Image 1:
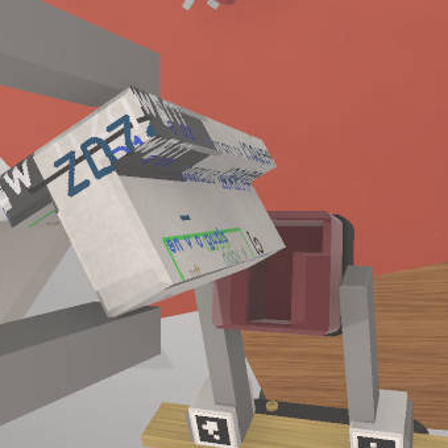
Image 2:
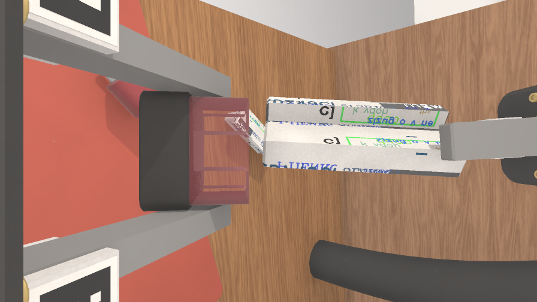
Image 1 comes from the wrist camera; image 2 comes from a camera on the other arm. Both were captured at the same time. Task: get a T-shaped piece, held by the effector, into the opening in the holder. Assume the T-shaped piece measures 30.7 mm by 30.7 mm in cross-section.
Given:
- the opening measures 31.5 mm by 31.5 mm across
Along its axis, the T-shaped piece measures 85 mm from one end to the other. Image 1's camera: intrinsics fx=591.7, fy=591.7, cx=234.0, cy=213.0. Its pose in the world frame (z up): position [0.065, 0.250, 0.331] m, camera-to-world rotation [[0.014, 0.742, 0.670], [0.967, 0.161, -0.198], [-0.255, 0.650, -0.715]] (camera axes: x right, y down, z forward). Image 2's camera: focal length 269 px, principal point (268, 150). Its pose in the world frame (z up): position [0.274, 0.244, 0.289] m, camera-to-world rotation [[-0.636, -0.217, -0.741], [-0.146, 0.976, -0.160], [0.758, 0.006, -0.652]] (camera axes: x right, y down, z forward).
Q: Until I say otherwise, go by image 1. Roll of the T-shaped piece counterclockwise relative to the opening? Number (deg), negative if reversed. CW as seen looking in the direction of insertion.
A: +29
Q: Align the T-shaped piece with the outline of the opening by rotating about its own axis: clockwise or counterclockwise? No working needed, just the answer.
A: clockwise
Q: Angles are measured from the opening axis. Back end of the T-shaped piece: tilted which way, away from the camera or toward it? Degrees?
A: Toward the camera, 5°
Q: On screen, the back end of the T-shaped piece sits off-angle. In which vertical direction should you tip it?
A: Up
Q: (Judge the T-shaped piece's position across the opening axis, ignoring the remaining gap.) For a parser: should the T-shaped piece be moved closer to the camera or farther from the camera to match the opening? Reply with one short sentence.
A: It should be moved closer to the camera.
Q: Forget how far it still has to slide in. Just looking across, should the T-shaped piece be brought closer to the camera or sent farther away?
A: closer
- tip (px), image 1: (243, 211)
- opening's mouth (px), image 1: (270, 270)
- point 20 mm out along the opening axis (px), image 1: (249, 268)
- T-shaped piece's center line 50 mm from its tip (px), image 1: (179, 214)
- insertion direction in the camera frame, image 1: [0.34, 0.12, 0.93]
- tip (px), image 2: (264, 138)
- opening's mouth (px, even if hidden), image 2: (246, 151)
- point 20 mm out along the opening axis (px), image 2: (295, 151)
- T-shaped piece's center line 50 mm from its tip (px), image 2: (370, 143)
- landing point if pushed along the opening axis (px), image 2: (245, 137)
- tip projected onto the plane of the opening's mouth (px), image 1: (253, 215)
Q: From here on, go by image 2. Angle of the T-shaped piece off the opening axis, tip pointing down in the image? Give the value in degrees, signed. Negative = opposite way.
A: -3
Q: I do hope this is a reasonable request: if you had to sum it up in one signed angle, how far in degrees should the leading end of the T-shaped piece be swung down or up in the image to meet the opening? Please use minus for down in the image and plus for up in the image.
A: -3°
